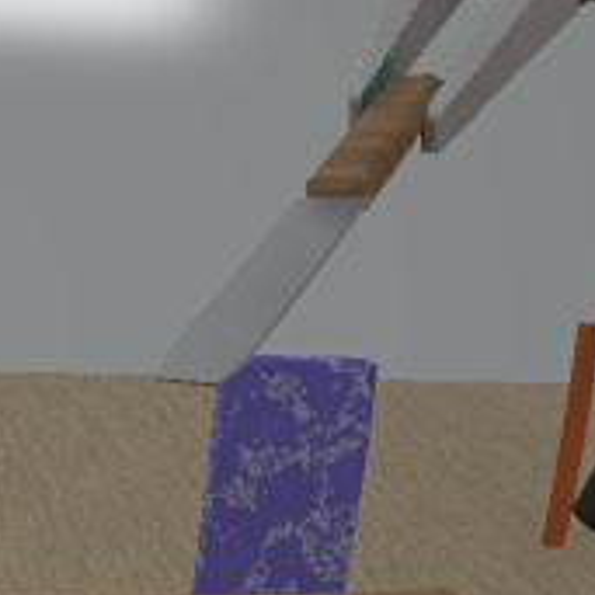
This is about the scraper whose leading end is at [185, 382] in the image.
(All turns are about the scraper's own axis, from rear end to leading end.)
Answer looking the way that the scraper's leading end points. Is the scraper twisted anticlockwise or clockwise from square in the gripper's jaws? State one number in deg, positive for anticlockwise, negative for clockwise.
-20

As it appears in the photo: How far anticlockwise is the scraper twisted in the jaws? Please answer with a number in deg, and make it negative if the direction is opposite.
20

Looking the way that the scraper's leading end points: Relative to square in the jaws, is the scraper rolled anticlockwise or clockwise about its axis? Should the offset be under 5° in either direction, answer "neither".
Clockwise

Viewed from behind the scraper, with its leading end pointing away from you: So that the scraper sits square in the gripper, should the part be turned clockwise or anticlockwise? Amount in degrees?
20° anticlockwise
